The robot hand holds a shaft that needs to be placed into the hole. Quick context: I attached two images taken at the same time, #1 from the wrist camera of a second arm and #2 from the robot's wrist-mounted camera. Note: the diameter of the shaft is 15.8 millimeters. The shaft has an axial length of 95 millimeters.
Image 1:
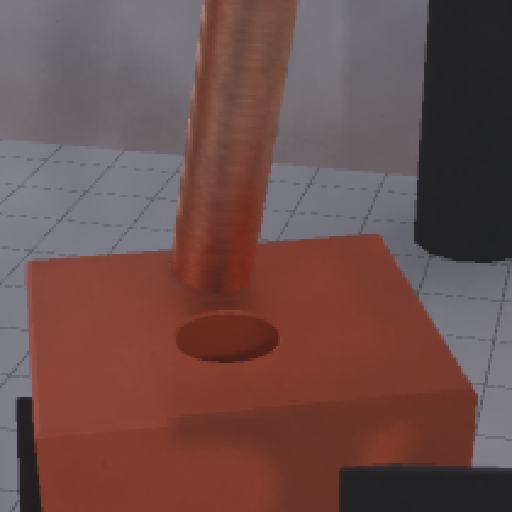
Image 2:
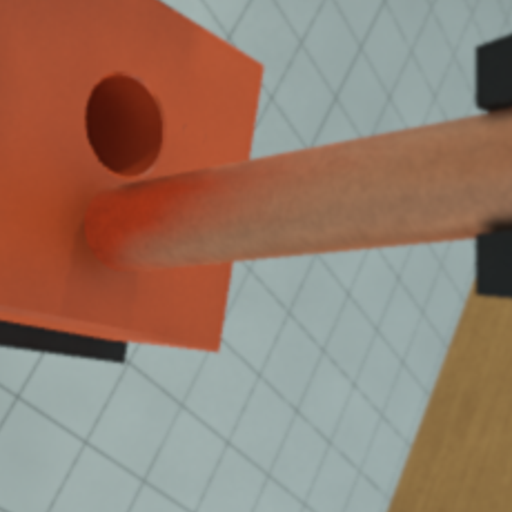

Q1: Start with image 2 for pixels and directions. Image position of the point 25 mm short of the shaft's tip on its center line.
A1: (210, 216)
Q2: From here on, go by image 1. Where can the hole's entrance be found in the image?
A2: (227, 335)
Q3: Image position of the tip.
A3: (211, 271)
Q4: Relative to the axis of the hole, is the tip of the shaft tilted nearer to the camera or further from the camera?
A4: Further
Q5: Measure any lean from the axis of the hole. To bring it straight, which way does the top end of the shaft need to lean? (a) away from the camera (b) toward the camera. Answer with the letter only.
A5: a
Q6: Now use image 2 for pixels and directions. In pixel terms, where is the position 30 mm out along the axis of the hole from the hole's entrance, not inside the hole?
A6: (250, 120)
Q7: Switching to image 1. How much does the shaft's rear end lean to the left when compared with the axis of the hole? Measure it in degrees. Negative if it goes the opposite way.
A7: -9
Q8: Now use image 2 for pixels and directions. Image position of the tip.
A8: (123, 229)
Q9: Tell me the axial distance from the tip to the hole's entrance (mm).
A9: 3.3
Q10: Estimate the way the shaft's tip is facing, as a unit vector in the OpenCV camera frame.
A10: [-0.79, 0.00, 0.62]
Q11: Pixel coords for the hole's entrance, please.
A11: (128, 126)
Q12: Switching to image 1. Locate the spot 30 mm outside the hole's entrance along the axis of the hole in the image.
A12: (224, 177)
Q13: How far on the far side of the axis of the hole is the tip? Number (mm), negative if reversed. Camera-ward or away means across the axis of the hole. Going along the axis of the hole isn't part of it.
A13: +19.5
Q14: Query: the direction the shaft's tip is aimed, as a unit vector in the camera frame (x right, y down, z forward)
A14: [-0.15, 0.82, 0.55]
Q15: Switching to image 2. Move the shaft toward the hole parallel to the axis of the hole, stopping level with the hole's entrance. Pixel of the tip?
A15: (111, 228)
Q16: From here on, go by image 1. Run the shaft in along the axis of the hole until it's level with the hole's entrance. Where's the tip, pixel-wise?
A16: (211, 286)
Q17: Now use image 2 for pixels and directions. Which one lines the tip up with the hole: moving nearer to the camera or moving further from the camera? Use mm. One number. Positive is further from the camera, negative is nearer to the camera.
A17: +5.8
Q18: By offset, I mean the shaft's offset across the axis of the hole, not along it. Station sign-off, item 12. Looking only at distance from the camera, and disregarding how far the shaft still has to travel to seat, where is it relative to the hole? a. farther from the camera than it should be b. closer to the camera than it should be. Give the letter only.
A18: b
